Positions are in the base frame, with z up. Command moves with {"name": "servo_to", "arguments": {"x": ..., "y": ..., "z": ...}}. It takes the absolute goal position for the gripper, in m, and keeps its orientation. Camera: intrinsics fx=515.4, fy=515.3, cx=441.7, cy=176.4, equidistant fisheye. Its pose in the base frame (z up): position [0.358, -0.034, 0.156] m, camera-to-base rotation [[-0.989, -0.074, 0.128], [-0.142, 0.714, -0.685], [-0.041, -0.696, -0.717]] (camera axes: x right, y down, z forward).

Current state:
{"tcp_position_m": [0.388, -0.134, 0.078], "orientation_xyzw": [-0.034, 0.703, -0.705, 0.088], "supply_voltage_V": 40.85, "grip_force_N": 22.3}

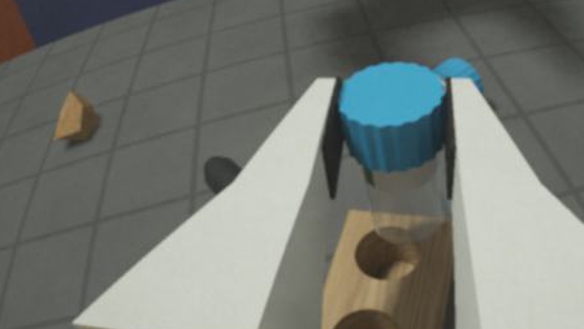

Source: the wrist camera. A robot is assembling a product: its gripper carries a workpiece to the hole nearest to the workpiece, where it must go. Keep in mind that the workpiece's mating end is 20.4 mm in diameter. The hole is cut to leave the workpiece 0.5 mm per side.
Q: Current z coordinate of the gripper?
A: 0.078
